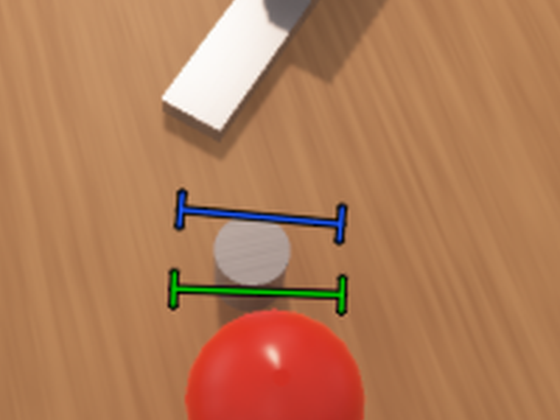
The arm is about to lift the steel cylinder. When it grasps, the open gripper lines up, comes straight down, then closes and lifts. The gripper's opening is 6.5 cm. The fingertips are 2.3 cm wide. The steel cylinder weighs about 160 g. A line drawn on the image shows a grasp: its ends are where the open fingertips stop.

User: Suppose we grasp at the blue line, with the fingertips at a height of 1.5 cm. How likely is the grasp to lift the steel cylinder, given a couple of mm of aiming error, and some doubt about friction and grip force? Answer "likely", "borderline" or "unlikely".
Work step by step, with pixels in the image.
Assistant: Open fingertips: [180, 209] and [340, 224]
Way in: clear.
The fingers overlap it by 1.6 cm from their tips.
They meet a corner or a slope.
That's too steep for friction to hold.
Answer: unlikely
